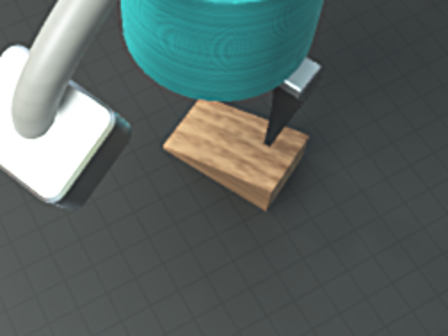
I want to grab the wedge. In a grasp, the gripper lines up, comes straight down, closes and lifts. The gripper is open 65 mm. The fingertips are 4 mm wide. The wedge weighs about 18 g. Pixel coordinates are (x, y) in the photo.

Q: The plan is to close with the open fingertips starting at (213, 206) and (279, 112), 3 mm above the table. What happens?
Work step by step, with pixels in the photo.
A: Way in: clear.
The fingers overlap it by 14 mm from their tips.
Width at the pads: 35 mm
Once gripped, the pads press on it head-on.
Weight: about 18 g
Center of mass: (246, 153), 1 mm horizontally from the middle of where it's gripped
The pads can hold that.
Answer: It's held firmly, and lifts cleanly.
